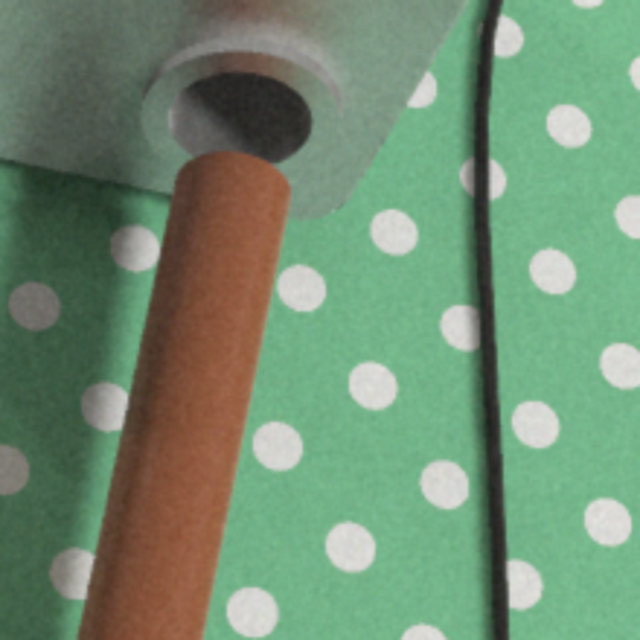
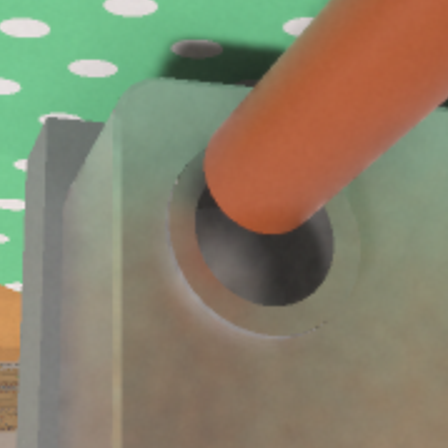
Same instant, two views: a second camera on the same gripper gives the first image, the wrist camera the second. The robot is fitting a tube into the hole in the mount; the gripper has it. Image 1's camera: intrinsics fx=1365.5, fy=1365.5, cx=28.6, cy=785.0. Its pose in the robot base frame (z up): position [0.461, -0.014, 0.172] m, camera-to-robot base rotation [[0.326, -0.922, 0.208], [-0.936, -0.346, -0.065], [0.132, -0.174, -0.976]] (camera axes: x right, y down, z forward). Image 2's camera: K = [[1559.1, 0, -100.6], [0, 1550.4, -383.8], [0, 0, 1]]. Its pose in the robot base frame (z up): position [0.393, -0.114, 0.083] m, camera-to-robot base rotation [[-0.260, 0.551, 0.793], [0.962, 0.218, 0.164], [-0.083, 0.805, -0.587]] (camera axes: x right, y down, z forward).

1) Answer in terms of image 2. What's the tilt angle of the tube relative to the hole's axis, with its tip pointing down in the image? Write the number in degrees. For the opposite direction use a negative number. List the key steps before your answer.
Tip at [261, 173]
30 mm back along its center line: [349, 85]
If it were straight, that would be at [332, 93]
The difference has a component of 8.7 px up in the image
At about 9.13 px/mm, that's 8.7 / 9.13 = 1.0 mm
Its back end leans asin(1.0 / 30) = 2° that way, so its tip points down in the image
=> 2
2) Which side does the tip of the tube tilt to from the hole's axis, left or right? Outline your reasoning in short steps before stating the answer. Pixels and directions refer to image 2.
Tip at [261, 173]
30 mm back along its center line: [349, 85]
If it were straight, that would be at [332, 93]
The difference has a component of 18.4 px right
At about 8.98 px/mm, that's 18.4 / 8.98 = 2.0 mm
Its back end leans asin(2.0 / 30) = 4° that way, so its tip points left
=> left
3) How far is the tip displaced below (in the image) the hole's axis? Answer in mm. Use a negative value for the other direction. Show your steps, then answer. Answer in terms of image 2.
Tip at [261, 173], hole at [264, 232]
Gap along the axis ≈ 5.0 mm
Pushed straight in, it lands at [251, 185]
Its miss has a component of 47.3 px up in the image
Scale that way ≈ 8.22 px/mm
Offset = 47.3 / 8.22 = 5.8 mm
=> -5.8
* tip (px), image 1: [232, 189]
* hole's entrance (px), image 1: [239, 123]
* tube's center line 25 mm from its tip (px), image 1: [195, 371]
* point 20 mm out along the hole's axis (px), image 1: [221, 270]
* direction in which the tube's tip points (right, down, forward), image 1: [0.21, -0.96, 0.16]
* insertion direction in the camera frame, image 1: [0.14, -0.97, 0.19]
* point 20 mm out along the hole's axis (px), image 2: [309, 186]
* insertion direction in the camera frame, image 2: [-0.07, 0.58, 0.81]
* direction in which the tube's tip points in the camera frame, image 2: [-0.14, 0.60, 0.78]
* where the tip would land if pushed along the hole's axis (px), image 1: [237, 154]
